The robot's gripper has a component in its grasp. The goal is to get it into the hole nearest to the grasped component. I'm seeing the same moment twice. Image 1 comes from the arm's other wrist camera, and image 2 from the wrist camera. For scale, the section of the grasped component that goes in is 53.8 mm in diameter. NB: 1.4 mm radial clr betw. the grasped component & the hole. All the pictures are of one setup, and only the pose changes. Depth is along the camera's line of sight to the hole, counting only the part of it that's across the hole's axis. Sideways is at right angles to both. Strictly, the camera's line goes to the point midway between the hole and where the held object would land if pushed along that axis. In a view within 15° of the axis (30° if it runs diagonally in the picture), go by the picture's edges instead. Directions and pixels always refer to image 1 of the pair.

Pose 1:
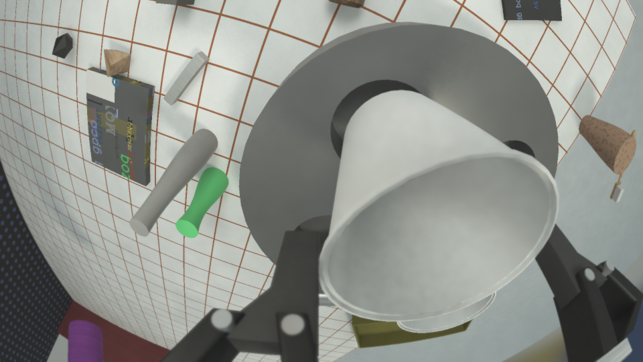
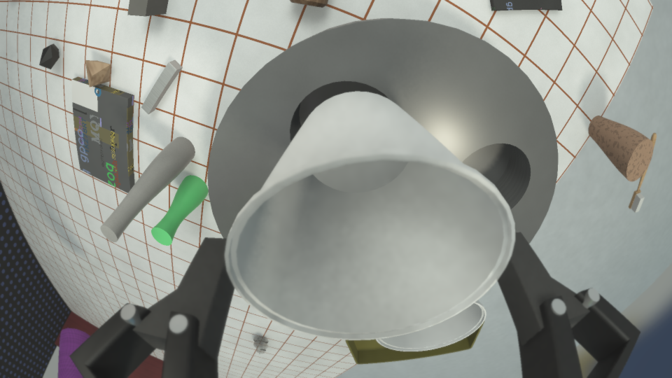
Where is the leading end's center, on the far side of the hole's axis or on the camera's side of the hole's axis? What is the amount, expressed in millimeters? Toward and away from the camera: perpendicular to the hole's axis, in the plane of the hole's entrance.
far side, 3 mm

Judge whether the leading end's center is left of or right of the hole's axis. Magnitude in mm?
right, 4 mm
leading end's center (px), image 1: (397,141)

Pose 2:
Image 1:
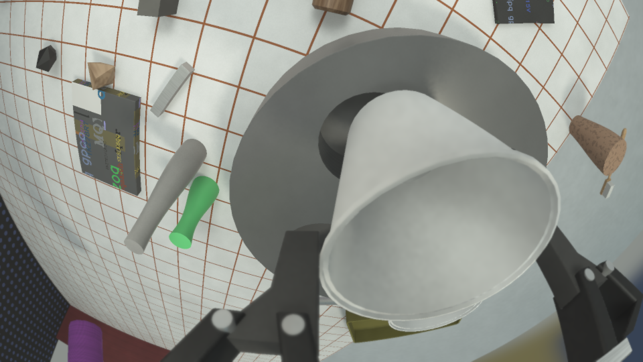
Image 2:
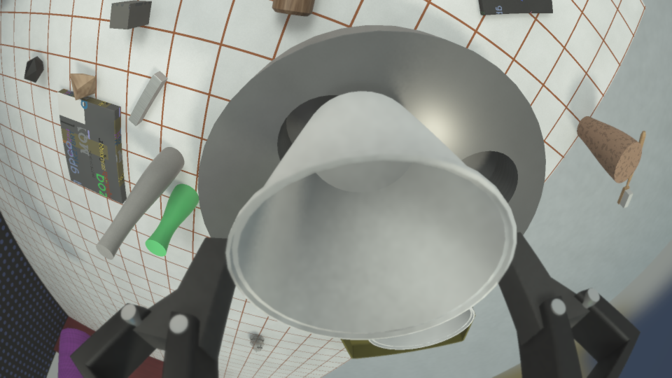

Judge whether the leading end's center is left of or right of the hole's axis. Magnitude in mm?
right, 14 mm
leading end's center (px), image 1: (400,141)

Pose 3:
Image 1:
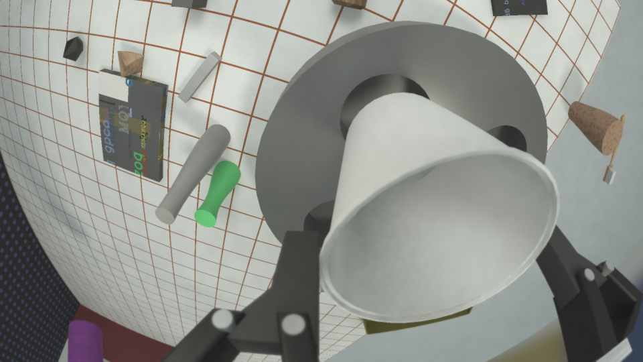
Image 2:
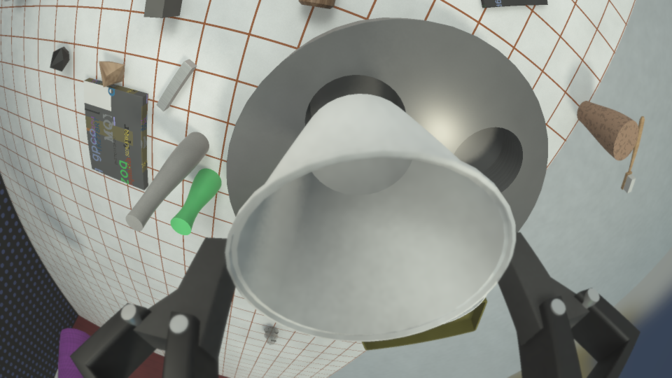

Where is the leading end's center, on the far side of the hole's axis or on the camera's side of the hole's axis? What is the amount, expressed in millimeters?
far side, 1 mm
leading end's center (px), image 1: (399,144)

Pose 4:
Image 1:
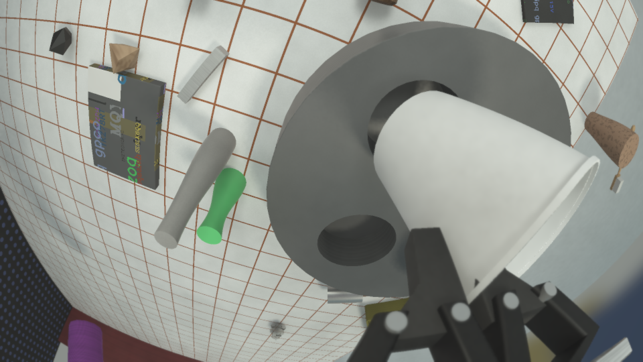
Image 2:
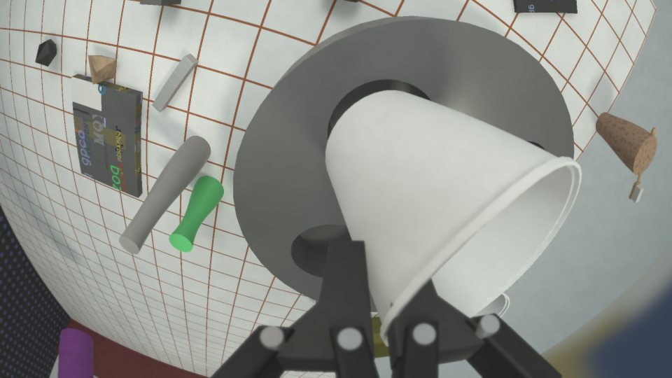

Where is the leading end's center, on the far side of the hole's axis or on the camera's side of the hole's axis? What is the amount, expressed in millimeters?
camera's side, 2 mm

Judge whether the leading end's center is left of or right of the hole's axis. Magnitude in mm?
left, 3 mm
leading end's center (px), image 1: (420,142)
